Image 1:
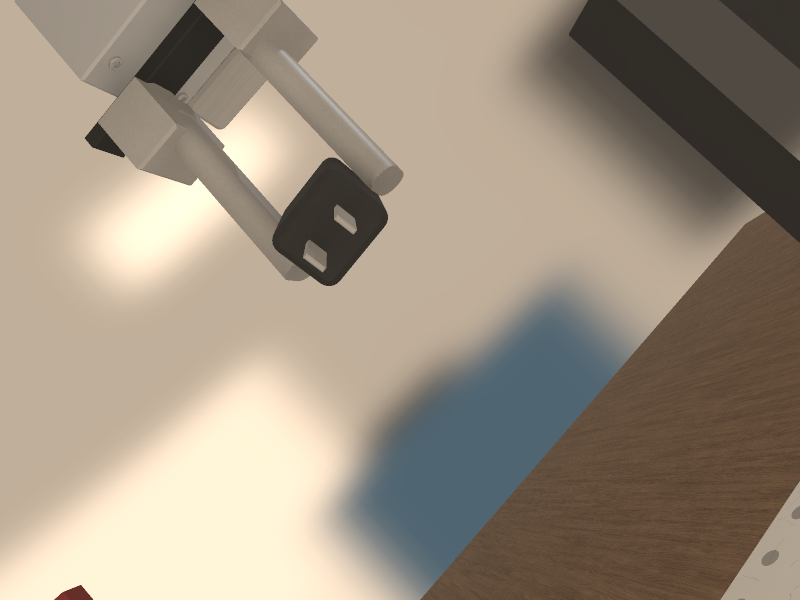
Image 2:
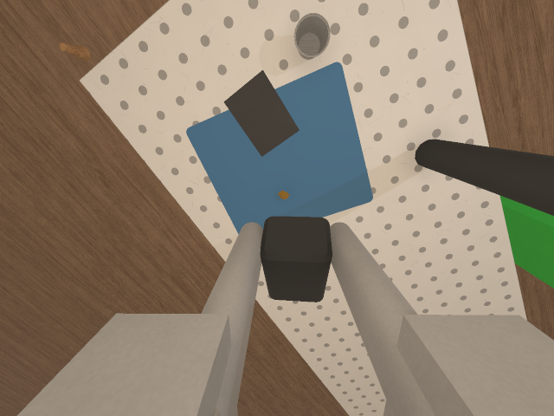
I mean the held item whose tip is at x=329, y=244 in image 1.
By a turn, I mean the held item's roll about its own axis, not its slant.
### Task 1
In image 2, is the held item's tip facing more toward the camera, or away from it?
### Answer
Away
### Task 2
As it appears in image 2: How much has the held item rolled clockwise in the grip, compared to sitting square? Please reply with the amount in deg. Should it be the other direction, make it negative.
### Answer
4
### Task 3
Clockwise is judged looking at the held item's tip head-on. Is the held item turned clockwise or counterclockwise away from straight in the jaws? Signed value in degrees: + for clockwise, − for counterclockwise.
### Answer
-4
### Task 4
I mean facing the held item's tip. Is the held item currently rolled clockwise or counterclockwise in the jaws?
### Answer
Counterclockwise
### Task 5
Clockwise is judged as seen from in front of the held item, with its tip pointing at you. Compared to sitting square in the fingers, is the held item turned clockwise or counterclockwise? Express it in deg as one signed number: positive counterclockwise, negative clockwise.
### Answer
4
